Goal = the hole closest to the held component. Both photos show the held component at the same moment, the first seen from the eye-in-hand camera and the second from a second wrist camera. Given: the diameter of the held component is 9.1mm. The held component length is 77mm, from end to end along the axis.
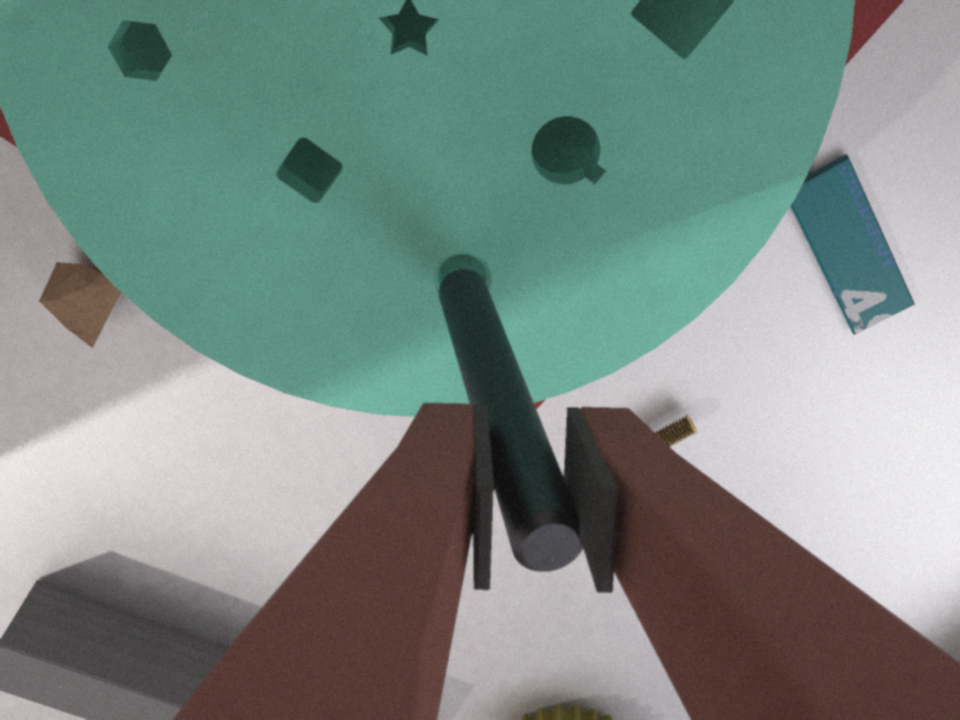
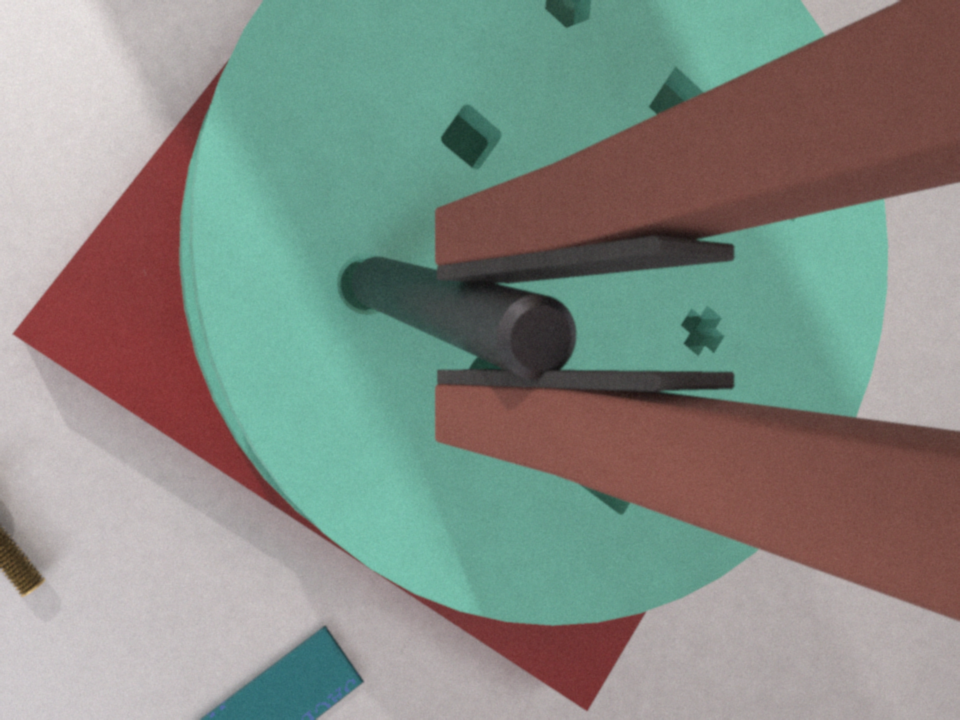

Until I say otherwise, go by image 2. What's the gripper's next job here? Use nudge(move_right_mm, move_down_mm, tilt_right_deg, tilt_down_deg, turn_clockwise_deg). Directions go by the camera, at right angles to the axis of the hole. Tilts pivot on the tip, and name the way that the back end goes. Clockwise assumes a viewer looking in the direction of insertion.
nudge(-0.2, 0.0, 1, -9, 0)
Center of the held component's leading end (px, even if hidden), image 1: [462, 289]
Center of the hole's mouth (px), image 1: [462, 278]
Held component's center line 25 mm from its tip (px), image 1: [482, 349]
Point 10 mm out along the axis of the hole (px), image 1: [461, 298]
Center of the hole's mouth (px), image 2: [367, 284]
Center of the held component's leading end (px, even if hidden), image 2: [376, 281]
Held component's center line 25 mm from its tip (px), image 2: [412, 294]
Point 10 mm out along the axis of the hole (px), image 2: [381, 280]
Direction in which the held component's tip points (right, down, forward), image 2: [-0.32, -0.15, 0.94]
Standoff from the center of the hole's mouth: 6 mm
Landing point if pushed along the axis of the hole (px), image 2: [368, 284]
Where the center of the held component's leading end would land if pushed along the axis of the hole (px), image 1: [462, 277]
